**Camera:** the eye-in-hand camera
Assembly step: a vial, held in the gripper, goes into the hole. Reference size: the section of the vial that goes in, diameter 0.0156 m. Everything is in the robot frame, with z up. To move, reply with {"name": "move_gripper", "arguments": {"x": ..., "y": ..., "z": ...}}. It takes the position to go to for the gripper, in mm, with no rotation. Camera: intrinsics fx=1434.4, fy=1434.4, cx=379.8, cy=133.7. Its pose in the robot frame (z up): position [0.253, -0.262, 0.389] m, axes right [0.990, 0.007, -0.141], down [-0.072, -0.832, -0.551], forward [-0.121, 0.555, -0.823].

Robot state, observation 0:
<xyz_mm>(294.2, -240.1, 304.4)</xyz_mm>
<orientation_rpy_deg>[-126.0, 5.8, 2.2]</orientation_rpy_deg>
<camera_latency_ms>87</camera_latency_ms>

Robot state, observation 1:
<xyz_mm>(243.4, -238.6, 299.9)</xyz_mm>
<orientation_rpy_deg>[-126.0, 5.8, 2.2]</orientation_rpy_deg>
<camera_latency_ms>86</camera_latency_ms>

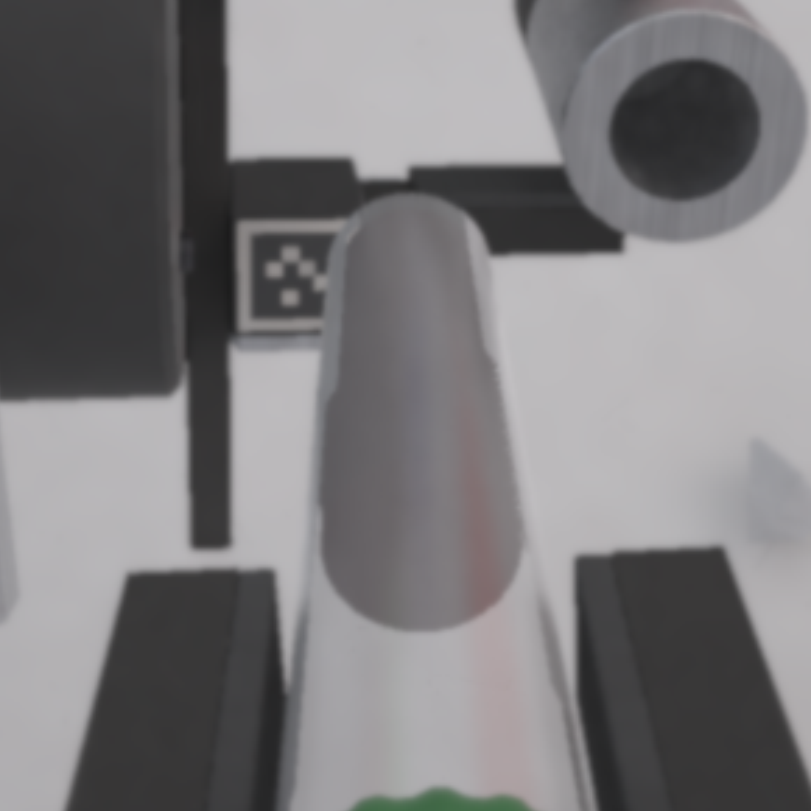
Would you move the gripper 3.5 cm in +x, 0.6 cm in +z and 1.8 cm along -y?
{"name": "move_gripper", "arguments": {"x": 278.4, "y": -256.6, "z": 305.9}}
